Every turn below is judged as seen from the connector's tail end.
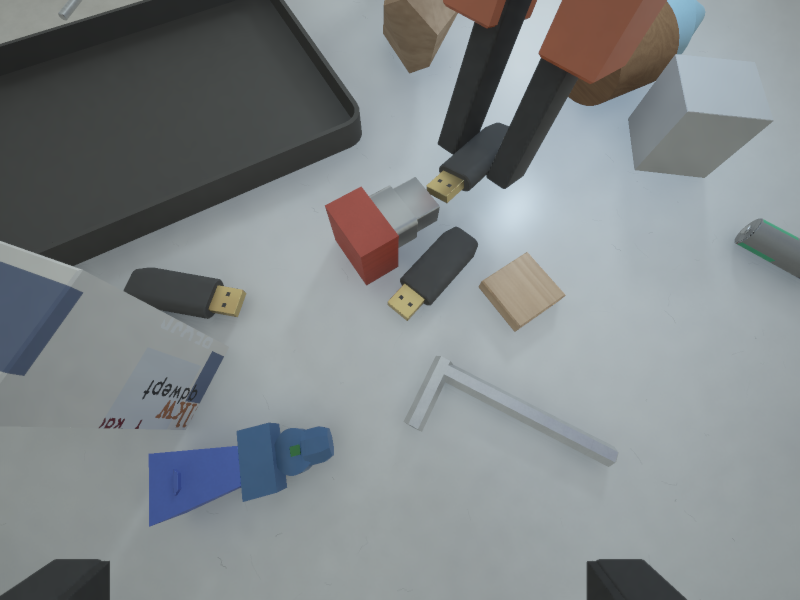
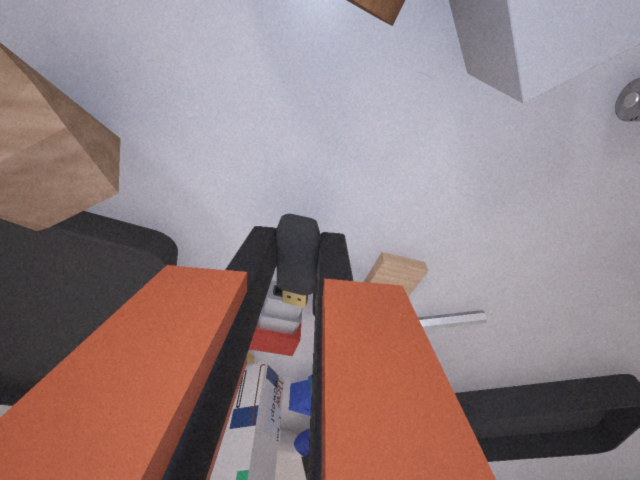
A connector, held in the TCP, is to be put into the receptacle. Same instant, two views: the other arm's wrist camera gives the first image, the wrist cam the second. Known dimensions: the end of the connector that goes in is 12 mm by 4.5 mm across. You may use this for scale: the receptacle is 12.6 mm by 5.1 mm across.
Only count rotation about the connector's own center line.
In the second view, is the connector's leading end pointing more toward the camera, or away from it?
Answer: away
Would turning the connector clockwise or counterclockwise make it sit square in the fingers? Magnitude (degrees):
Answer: counterclockwise, 11.9°
